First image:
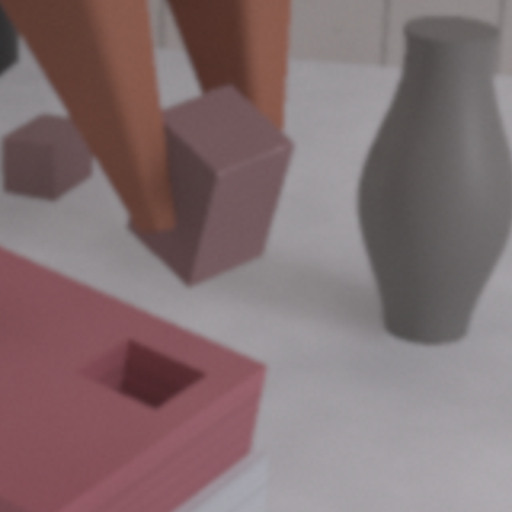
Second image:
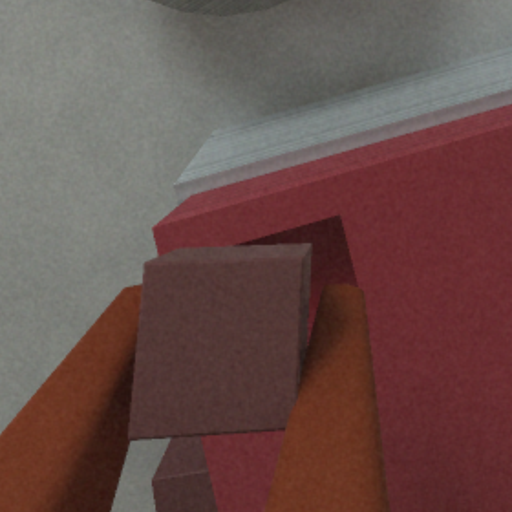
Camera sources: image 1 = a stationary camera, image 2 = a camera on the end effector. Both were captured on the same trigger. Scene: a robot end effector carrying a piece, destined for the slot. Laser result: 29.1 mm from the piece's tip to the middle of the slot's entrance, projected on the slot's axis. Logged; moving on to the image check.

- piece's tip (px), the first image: (194, 242)

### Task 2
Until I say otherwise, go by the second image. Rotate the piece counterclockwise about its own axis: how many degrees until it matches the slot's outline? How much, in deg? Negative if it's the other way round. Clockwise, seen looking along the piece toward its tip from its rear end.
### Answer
15

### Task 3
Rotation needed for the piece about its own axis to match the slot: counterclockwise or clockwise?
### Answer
counterclockwise
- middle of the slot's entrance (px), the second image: (299, 285)
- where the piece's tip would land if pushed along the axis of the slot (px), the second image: (290, 246)
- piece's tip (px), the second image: (242, 315)
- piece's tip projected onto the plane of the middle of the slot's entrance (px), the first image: (170, 386)

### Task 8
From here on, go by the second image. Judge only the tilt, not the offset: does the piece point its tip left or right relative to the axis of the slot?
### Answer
left
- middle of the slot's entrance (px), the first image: (141, 373)

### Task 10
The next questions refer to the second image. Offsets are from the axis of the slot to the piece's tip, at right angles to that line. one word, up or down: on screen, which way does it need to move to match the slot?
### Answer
down
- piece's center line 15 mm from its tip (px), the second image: (230, 331)
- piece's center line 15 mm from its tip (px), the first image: (211, 177)
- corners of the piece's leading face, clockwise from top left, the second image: (179, 247), (311, 243), (305, 384), (167, 393)

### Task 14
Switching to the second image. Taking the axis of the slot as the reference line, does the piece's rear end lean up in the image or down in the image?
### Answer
up

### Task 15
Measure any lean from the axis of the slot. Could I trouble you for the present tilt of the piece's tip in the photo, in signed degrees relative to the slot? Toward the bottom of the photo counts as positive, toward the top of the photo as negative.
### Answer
+13°
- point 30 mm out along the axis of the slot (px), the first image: (165, 225)
